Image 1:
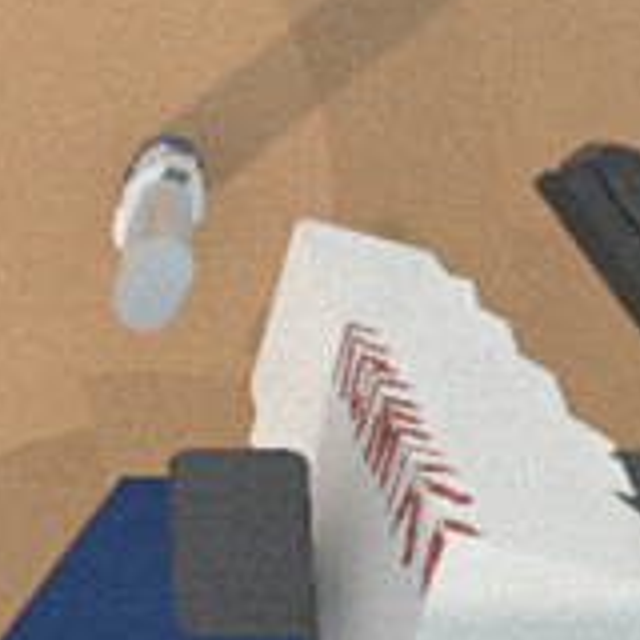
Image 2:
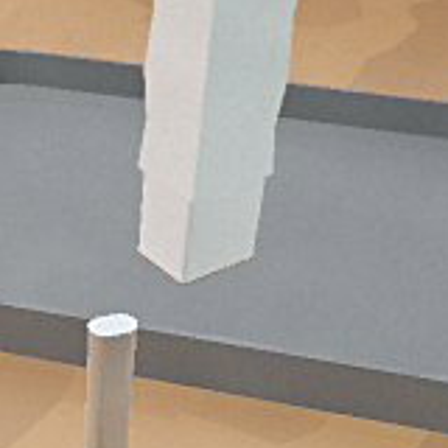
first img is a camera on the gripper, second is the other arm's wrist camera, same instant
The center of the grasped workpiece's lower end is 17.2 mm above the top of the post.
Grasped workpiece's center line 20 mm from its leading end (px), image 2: [211, 112]
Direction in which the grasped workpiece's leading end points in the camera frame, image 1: [0.00, -0.34, 0.94]
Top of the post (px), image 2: [112, 325]
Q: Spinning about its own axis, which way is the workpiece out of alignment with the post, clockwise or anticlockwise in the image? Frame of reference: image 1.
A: It's out anticlockwise.
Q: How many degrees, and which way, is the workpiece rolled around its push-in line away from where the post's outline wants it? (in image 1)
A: 14° counterclockwise.
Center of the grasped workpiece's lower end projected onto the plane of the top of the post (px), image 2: [183, 359]
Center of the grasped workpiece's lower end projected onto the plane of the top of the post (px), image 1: [322, 280]
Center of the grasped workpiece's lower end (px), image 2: [195, 256]
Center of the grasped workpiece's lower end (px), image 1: [340, 321]
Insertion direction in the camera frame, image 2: [-0.02, 0.76, 0.65]
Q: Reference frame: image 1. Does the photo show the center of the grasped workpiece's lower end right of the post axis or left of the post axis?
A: Right
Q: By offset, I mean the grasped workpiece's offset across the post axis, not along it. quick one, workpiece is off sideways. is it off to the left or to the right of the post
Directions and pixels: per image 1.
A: to the right
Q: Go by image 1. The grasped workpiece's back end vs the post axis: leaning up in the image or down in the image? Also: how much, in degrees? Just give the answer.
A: 1° down
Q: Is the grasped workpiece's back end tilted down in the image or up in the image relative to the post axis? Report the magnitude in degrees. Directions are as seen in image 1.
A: 1° down
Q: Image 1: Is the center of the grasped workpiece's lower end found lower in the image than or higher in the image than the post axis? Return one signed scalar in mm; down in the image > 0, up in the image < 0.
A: -0.3
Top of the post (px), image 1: [153, 284]
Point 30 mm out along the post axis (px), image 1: [147, 364]
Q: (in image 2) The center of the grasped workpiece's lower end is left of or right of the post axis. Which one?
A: Right
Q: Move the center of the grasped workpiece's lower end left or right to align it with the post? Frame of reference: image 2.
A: Left
